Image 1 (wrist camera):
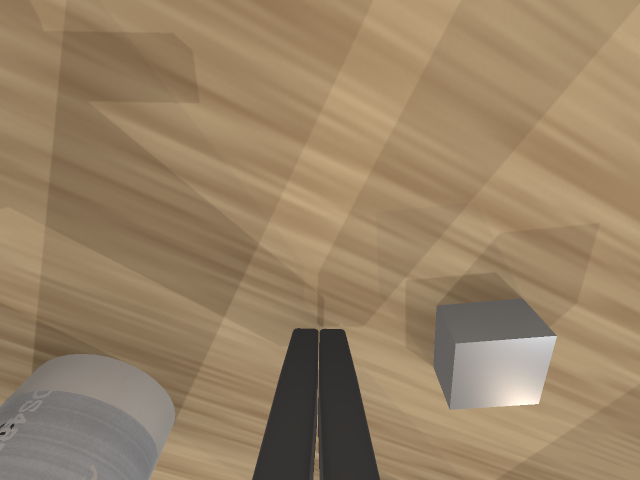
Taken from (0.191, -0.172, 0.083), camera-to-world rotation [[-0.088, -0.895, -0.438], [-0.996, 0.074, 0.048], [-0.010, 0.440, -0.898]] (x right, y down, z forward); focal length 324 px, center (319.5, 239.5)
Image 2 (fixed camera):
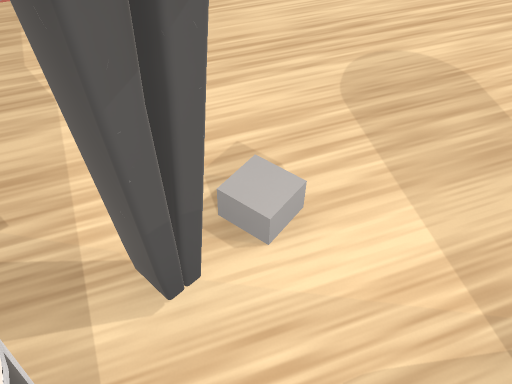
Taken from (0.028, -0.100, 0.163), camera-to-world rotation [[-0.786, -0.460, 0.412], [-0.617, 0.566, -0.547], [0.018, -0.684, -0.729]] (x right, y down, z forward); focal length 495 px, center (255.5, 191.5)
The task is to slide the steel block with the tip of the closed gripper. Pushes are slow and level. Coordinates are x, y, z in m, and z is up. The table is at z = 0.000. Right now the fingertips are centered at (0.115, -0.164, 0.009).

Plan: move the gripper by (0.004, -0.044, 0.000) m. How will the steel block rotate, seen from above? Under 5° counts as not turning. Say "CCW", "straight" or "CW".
CW
